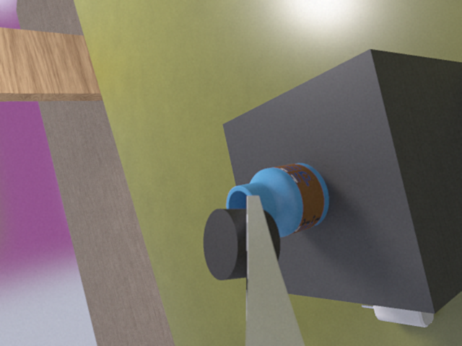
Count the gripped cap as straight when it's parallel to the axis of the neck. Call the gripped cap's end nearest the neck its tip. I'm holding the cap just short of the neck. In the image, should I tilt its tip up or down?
Up
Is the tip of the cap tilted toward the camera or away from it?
toward
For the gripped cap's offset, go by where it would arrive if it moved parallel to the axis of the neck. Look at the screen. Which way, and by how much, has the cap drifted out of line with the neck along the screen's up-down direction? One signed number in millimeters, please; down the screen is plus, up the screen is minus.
+16.7 mm
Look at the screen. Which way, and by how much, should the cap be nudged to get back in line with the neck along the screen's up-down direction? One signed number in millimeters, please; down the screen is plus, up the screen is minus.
-16.7 mm
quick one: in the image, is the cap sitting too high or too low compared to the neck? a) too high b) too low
b
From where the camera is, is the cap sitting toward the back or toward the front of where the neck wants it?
front
